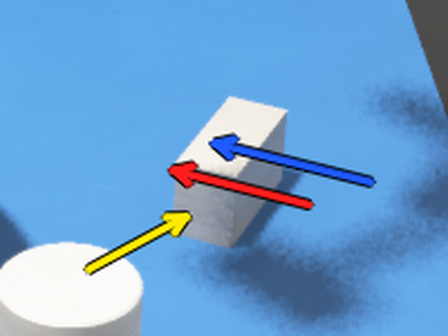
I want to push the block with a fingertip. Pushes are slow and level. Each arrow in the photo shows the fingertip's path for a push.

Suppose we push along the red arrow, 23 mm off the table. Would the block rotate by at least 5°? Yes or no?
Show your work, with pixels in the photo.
The push goes from [309, 204] to [173, 170].
In the photo, it goes mostly left.
The center of mass is at [230, 171]. Projected to the push's height, it's at [231, 156].
The push's line passes below the center of mass.
Pushing left, below the center of mass, turns it clockwise.
Answer: Yes
